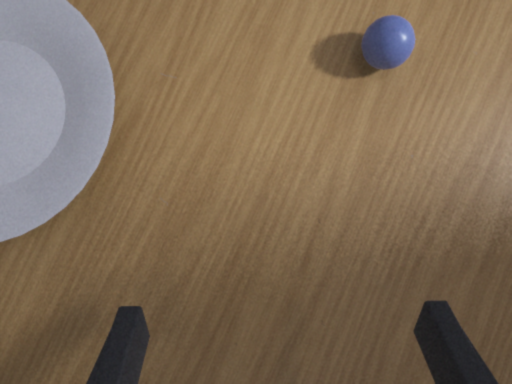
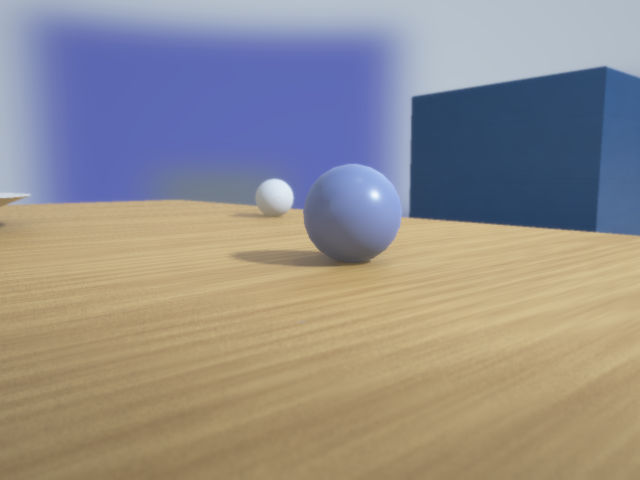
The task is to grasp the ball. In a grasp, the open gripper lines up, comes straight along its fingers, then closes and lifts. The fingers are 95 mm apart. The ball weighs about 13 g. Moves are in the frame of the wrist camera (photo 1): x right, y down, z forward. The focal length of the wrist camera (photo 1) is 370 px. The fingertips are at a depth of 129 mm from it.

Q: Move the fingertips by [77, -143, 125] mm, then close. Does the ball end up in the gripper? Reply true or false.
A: true

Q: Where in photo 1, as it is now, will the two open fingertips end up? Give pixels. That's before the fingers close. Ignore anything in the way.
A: [313, 49] and [450, 48]

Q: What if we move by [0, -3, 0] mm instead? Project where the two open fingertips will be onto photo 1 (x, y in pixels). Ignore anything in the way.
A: [146, 314] and [417, 309]

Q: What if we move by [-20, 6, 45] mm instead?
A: [131, 300] and [333, 296]

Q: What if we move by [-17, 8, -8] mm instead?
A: [86, 355] and [375, 349]

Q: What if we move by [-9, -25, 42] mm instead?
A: [154, 236] and [359, 232]
